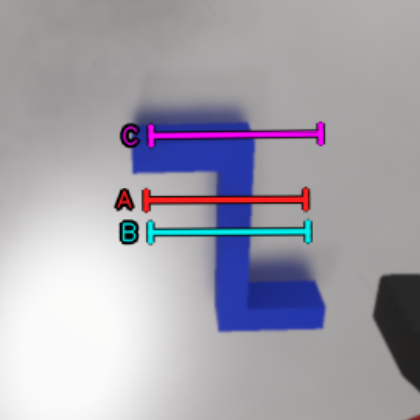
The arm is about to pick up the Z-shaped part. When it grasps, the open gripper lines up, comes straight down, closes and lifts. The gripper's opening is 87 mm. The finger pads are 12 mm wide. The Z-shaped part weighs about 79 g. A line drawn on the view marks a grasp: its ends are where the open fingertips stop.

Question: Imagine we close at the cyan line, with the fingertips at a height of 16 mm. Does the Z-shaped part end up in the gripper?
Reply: Yes
